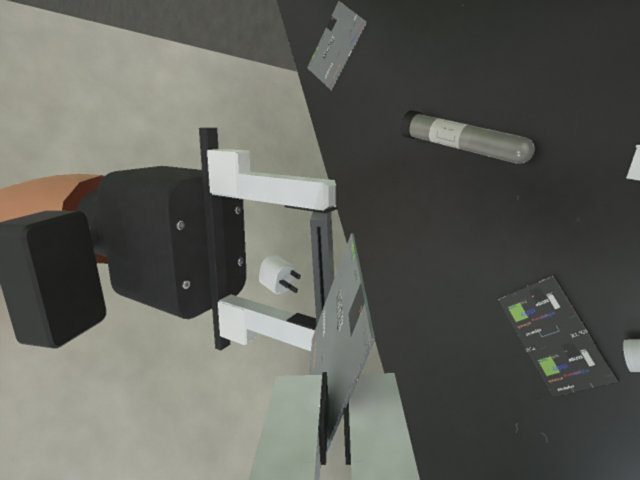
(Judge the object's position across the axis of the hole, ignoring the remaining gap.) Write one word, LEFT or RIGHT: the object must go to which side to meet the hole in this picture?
LEFT
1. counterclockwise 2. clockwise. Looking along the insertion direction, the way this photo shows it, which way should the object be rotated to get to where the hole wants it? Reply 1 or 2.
1
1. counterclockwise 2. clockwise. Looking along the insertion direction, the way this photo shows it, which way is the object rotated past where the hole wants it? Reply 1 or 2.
2
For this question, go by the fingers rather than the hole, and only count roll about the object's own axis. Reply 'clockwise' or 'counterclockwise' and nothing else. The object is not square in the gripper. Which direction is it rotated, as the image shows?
clockwise
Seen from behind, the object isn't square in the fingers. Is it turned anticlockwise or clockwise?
clockwise
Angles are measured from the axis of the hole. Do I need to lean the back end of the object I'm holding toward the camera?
Yes.
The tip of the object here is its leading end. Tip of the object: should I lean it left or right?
Right.
